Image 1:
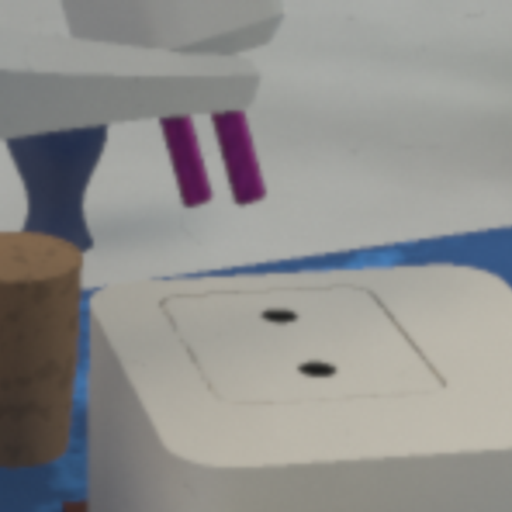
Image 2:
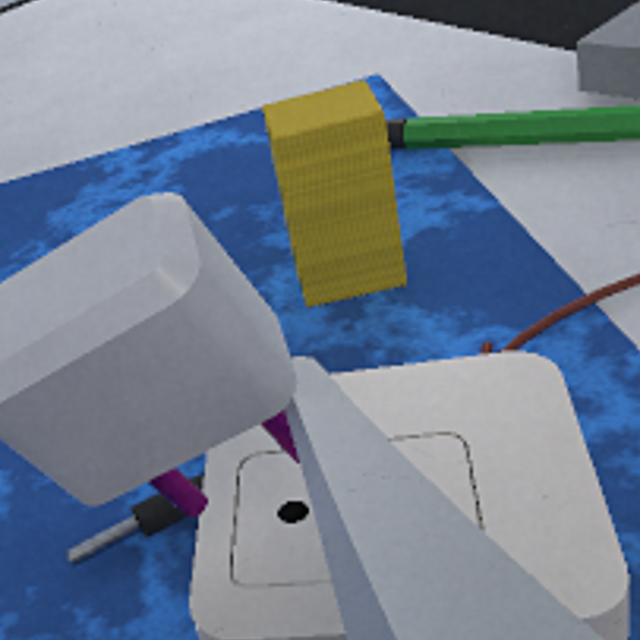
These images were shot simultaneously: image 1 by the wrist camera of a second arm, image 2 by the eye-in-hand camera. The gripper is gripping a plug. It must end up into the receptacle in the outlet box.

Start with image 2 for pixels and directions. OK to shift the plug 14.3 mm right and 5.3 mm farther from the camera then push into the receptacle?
Not yet. Tilt the plug's top 19° right and 12° farther from the camera, pivoting on its tip. Turn it 10° clockwise, as seen from its top. Then make that move, and guide it straight in.
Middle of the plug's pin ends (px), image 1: x=224, y=203
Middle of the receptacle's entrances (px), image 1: x=298, y=342
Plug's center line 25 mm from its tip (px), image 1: x=172, y=15
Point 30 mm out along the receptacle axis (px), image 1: x=312, y=119
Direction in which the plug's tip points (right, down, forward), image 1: [0.28, 0.90, 0.34]
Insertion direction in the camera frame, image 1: [-0.03, 0.83, 0.56]
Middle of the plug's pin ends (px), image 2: x=250, y=479
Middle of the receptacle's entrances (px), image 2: x=351, y=506
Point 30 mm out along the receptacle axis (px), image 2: x=322, y=358
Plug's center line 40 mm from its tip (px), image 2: x=97, y=328
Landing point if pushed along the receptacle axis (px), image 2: x=269, y=548
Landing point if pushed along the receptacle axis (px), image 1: x=220, y=309
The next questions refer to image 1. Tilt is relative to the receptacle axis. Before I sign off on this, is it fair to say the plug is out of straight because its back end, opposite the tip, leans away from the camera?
Yes
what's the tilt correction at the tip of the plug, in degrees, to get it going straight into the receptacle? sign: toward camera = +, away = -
-13°
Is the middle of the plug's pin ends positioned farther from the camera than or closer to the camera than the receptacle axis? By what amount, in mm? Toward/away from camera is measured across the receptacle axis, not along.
Farther, 10.7 mm
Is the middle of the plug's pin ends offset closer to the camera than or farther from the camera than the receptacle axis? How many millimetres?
Farther, 10.7 mm
